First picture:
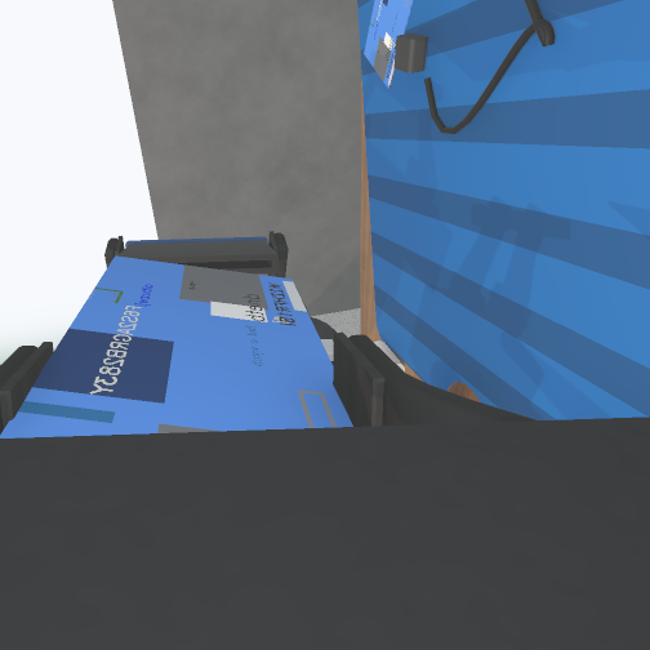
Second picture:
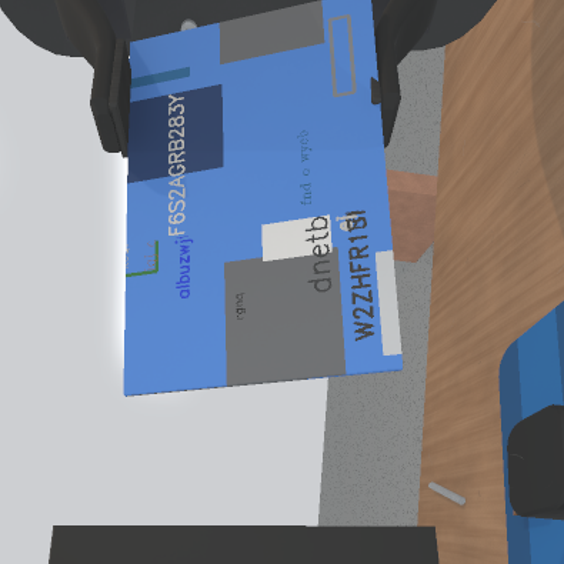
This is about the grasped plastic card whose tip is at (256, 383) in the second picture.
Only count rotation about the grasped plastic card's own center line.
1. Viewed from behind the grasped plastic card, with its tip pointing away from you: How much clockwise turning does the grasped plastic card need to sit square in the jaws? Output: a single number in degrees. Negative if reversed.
-9.2
